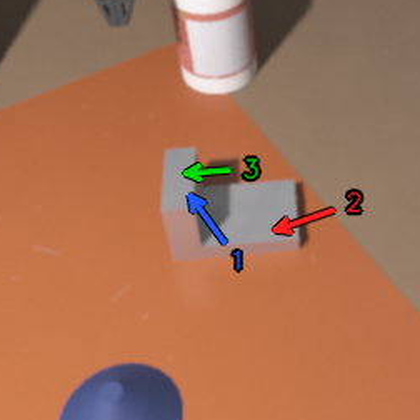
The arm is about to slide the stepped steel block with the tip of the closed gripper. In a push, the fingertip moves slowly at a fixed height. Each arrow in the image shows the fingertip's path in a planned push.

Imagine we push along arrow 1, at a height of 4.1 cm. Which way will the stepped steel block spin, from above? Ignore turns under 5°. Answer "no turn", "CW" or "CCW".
CW
